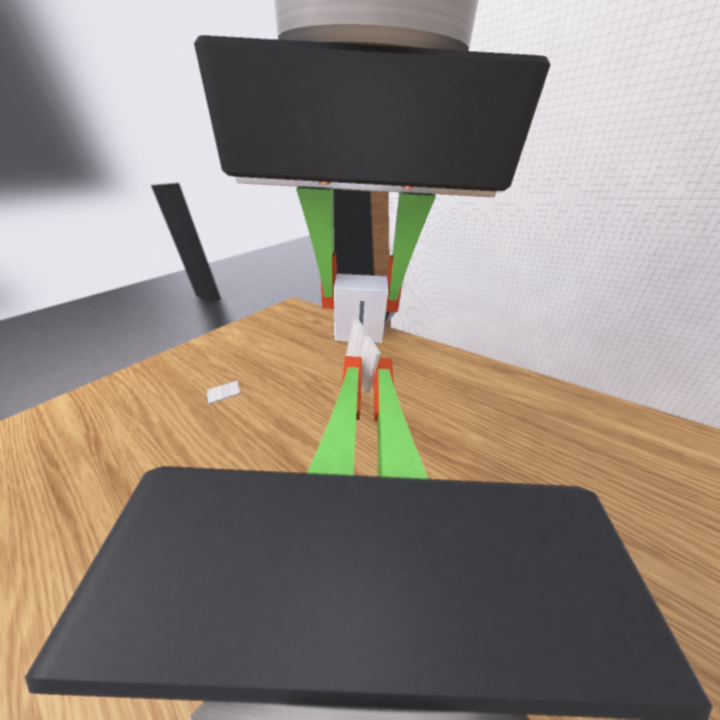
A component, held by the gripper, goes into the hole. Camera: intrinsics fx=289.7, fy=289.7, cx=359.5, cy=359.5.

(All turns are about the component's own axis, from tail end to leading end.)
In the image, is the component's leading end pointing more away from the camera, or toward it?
Away
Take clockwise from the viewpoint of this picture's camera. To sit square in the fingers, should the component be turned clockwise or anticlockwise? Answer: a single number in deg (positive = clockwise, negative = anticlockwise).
-8
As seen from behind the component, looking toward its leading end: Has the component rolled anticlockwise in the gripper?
No
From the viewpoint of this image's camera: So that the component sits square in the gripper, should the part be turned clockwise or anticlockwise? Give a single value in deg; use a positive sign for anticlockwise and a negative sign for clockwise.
8
